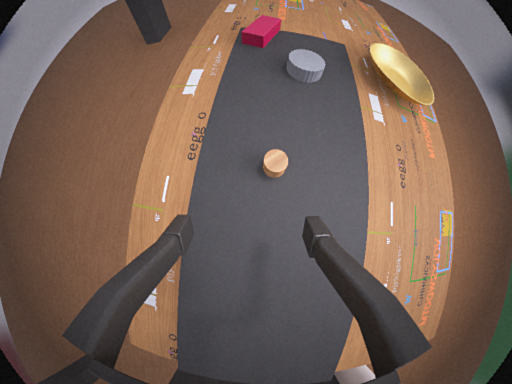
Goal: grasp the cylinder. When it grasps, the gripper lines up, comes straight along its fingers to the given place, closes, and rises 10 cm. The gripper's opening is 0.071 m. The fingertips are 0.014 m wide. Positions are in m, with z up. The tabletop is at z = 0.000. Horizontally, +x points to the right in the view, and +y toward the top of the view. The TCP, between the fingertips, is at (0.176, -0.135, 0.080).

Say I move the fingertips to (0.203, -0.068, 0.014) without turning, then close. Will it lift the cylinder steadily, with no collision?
Yes.

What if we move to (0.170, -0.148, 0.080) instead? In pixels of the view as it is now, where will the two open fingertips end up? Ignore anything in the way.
(183, 244) and (294, 247)

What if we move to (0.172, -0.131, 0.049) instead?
(200, 220) and (288, 221)

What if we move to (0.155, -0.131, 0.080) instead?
(164, 218) and (270, 221)

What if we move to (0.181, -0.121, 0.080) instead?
(200, 203) and (309, 204)
